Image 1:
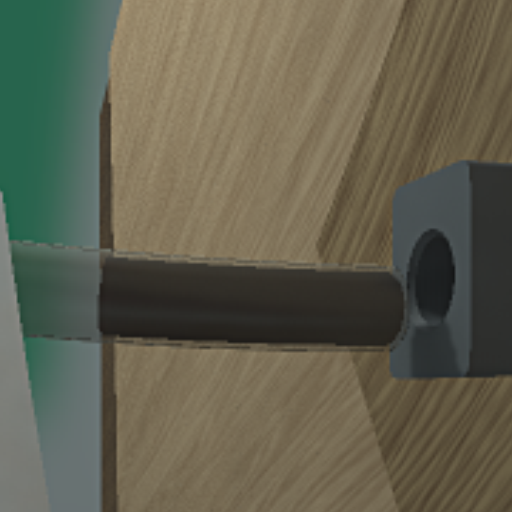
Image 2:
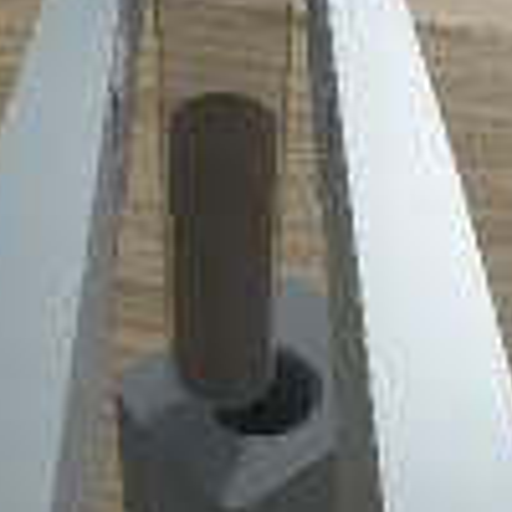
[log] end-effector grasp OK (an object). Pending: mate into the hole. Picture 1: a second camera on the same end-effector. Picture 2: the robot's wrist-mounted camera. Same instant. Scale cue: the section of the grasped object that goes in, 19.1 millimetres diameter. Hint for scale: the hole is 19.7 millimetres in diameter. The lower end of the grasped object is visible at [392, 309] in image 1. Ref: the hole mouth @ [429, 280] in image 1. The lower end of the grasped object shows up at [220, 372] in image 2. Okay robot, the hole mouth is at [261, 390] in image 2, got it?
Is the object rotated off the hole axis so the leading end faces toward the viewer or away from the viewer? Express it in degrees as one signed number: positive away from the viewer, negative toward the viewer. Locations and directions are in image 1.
0.6
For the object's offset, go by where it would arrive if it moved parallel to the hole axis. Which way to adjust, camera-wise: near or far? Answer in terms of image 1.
Near.
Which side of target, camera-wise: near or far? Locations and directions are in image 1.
Far.
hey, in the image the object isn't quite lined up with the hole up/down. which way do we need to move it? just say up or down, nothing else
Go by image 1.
up
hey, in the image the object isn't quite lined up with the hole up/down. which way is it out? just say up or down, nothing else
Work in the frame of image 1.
down
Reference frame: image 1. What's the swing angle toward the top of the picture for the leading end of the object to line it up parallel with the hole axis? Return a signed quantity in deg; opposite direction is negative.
-0.5
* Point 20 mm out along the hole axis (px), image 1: [346, 277]
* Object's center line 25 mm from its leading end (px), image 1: [287, 306]
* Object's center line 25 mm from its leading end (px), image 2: [221, 289]
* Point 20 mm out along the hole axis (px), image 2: [264, 327]
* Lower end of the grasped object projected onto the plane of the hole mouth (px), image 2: [220, 392]
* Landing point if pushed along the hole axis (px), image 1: [419, 309]
